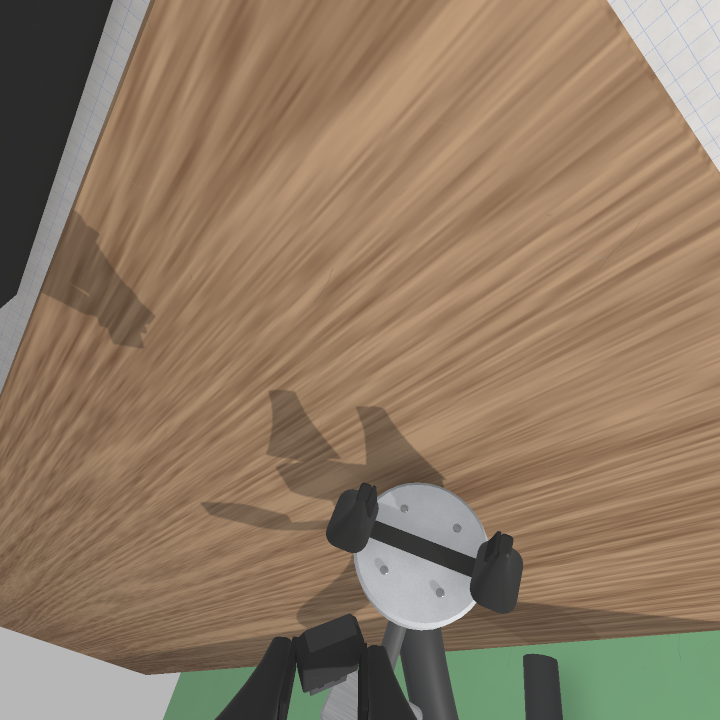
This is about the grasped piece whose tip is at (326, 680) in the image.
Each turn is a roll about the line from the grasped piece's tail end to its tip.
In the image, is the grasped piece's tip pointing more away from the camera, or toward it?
Away
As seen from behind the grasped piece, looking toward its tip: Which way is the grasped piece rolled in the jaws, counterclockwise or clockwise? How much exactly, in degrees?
24° counterclockwise
